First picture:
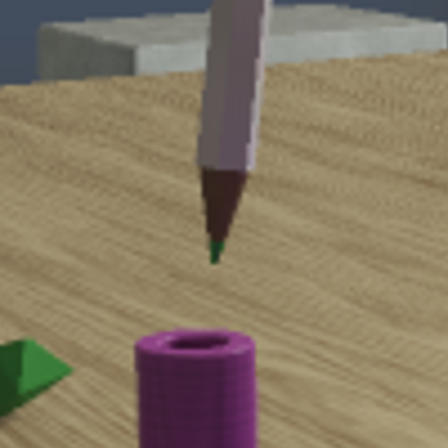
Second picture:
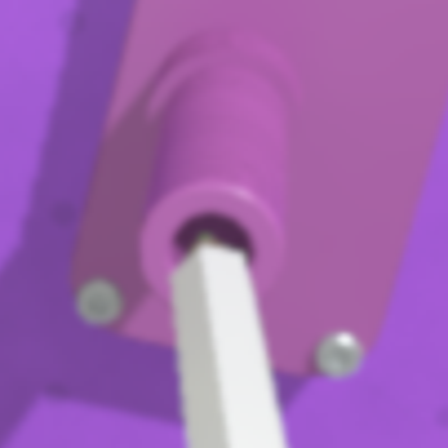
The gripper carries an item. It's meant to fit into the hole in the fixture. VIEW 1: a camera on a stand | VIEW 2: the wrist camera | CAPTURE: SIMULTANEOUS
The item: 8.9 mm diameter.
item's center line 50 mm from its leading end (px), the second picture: (234, 427)
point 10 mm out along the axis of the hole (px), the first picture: (192, 272)
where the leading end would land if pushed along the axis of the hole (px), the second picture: (209, 202)

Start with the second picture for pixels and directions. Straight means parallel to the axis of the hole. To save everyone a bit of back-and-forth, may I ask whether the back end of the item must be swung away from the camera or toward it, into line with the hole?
Away

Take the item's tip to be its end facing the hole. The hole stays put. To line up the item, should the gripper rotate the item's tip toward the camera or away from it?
Rotate the tip 6° toward the camera.
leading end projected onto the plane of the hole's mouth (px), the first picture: (216, 332)
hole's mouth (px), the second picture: (210, 253)
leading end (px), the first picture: (214, 264)

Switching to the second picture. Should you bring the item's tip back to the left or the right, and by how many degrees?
The right, 5°
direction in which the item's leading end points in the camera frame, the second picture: [-0.12, -0.16, 0.98]
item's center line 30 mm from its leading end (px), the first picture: (235, 59)
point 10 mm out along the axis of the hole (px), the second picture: (206, 291)
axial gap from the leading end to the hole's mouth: 10.0 mm
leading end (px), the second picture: (205, 238)

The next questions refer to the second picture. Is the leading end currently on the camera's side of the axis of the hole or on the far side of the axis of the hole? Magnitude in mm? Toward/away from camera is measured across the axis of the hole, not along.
camera's side, 6.4 mm
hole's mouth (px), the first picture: (194, 341)
